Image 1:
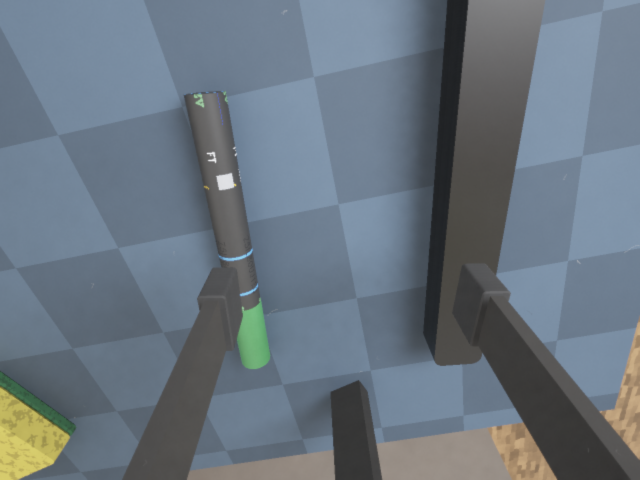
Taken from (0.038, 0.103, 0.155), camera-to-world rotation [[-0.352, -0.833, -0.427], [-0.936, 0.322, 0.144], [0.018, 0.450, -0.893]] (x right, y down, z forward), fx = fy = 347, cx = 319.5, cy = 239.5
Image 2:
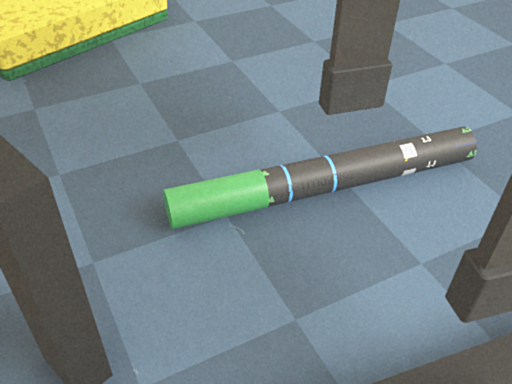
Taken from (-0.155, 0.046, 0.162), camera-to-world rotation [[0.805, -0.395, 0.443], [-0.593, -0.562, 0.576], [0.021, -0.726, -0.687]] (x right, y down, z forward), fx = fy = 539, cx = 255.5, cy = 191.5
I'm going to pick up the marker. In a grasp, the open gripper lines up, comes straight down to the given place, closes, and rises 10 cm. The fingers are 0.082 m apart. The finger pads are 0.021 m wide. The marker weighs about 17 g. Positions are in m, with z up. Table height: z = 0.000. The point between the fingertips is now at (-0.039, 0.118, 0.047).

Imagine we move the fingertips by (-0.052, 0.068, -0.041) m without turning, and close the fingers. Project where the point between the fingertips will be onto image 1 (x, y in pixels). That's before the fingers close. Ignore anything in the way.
(258, 355)

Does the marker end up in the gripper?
Yes
